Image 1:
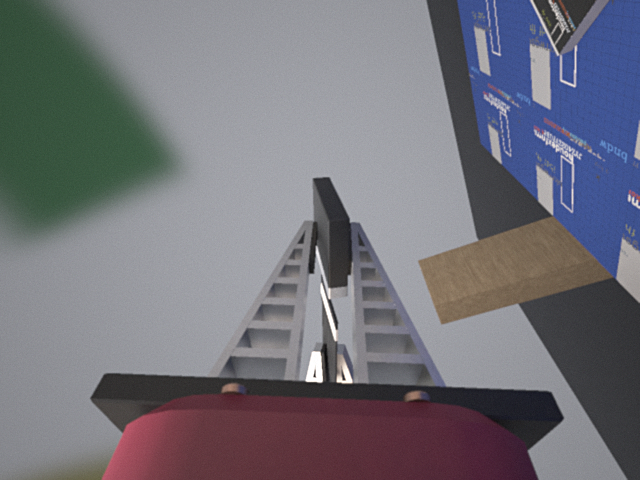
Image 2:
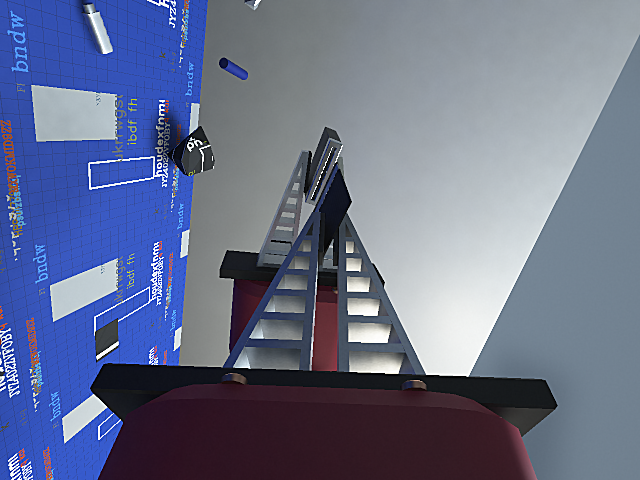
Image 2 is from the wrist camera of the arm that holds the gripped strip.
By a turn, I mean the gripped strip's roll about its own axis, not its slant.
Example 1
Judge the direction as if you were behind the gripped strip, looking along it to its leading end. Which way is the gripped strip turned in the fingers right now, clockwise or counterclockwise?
Clockwise
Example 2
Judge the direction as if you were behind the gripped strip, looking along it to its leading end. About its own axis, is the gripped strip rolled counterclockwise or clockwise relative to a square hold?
Clockwise
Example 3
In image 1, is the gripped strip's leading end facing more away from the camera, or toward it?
Toward
